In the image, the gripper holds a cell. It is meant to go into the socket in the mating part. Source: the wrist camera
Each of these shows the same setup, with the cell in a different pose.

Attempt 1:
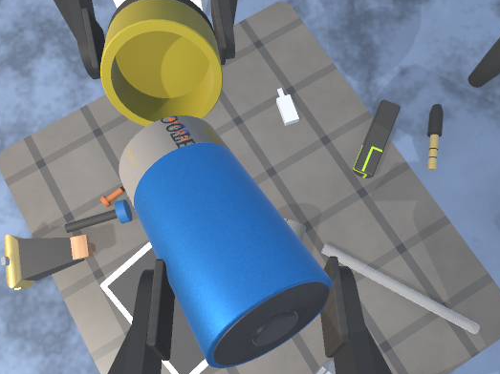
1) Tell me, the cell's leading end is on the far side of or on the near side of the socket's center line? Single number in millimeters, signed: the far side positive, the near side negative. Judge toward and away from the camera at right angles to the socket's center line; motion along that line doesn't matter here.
11.6
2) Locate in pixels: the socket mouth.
(163, 81)
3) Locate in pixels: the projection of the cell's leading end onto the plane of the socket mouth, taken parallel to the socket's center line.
(170, 111)

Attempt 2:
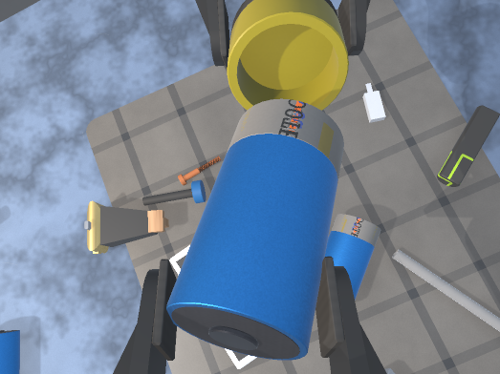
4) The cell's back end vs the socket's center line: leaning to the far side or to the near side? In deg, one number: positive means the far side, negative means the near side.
4
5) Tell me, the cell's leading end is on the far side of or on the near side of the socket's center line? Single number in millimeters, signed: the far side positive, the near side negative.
7.7
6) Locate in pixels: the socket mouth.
(287, 74)
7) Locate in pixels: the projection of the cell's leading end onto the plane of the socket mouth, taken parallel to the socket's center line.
(286, 94)

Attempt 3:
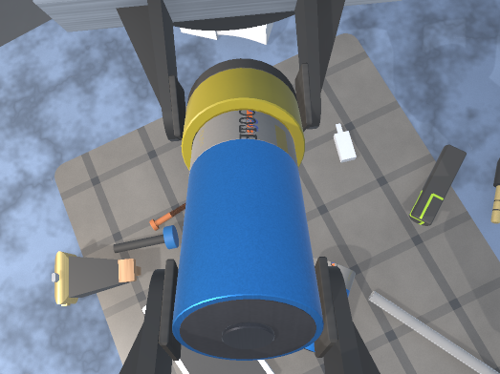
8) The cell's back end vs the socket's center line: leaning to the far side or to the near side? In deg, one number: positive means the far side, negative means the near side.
0
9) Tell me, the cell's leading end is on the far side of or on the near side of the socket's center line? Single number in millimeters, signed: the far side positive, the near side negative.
0.0
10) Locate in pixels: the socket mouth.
(243, 152)
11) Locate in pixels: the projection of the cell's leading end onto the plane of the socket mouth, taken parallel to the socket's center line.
(243, 152)

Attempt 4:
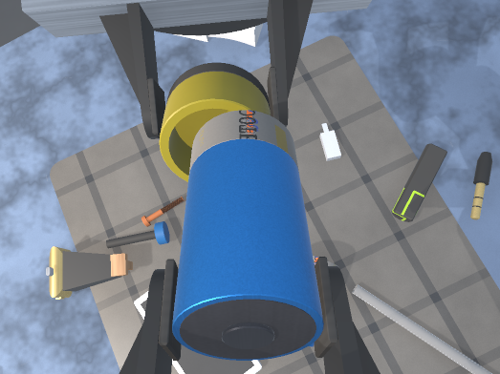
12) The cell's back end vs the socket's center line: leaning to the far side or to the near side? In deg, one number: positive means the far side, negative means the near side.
0
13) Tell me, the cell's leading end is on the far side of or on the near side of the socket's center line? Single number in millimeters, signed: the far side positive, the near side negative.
-6.3
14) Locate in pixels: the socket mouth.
(216, 149)
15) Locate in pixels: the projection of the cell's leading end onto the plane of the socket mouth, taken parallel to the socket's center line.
(243, 135)

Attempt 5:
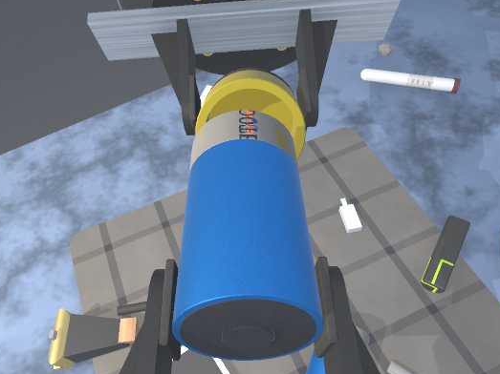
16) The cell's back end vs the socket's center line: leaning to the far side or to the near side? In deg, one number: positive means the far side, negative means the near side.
19
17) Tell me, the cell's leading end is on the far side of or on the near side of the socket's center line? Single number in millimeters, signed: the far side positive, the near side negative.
0.3
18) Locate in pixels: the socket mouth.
(250, 135)
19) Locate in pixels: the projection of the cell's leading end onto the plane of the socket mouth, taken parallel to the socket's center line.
(244, 136)

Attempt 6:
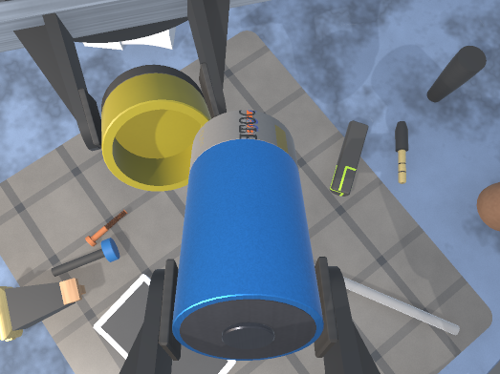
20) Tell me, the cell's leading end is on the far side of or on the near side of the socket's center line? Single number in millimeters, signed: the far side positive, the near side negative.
-2.9
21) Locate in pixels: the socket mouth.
(162, 150)
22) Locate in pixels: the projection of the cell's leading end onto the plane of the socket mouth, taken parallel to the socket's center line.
(232, 125)

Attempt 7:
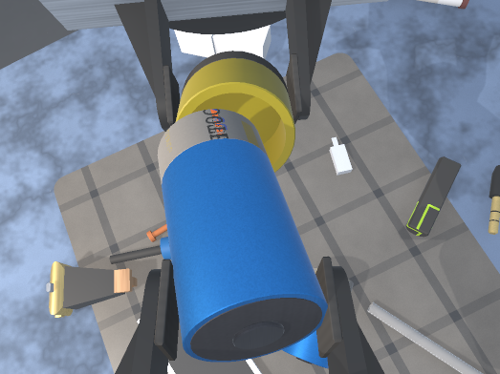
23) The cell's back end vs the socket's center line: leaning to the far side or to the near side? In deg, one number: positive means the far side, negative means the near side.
5
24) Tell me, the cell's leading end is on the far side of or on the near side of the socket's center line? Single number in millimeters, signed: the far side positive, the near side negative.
0.9
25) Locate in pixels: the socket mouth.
(235, 139)
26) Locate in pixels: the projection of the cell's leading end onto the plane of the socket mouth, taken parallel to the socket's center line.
(211, 140)
